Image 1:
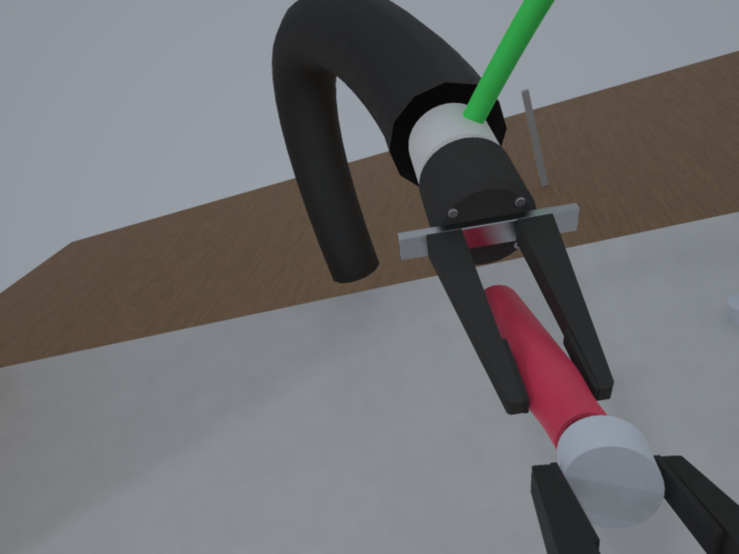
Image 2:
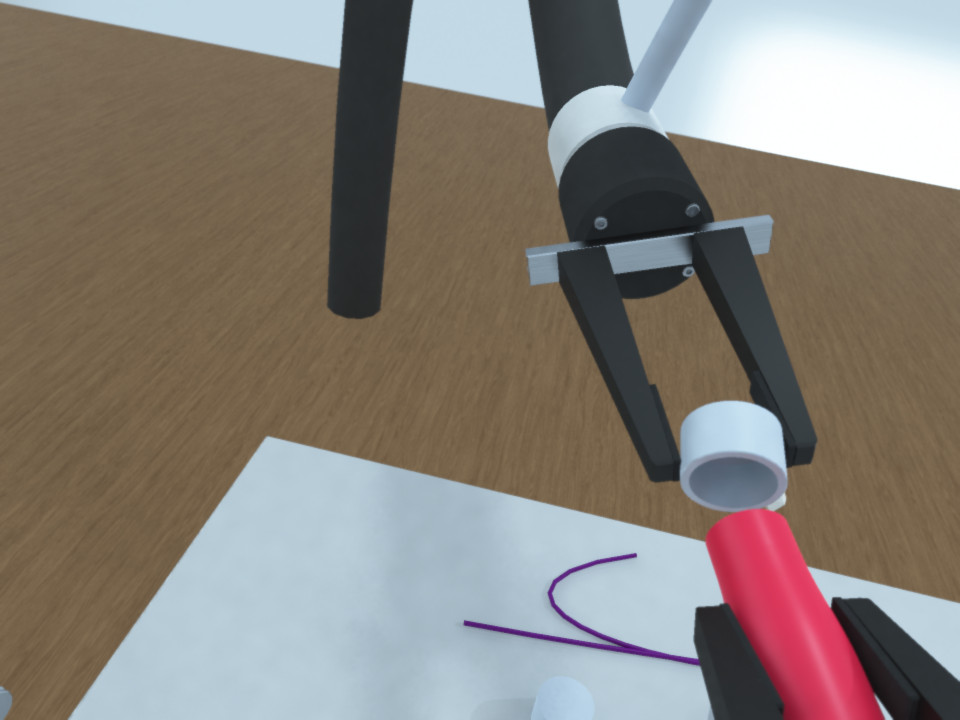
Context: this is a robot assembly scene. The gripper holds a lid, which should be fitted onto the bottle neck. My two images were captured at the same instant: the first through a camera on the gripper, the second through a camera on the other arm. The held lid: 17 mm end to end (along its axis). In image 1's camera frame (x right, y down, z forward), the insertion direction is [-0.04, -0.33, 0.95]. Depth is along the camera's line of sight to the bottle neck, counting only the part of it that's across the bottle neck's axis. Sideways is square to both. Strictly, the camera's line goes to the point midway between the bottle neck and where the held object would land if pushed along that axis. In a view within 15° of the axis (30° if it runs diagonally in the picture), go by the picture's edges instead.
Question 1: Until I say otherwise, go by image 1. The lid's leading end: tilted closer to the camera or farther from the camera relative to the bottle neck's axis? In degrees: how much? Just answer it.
10° farther
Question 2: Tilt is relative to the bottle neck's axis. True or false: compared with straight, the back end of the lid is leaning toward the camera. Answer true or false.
true
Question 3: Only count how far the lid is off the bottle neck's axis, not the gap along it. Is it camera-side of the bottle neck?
Yes.
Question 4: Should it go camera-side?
No.
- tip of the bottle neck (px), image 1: (585,438)
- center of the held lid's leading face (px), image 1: (602,453)
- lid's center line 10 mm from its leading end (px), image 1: (607,472)
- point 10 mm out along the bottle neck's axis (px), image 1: (598,456)
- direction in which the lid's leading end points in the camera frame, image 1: [0.22, -0.28, 0.93]
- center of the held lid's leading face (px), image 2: (732,483)
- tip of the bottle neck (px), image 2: (745,533)
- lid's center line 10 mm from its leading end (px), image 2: (731,453)
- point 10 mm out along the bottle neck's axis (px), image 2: (733,502)
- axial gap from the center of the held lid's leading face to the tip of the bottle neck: 0.013 m
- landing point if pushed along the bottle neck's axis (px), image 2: (748,524)
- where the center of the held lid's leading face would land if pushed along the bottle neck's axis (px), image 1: (585,429)
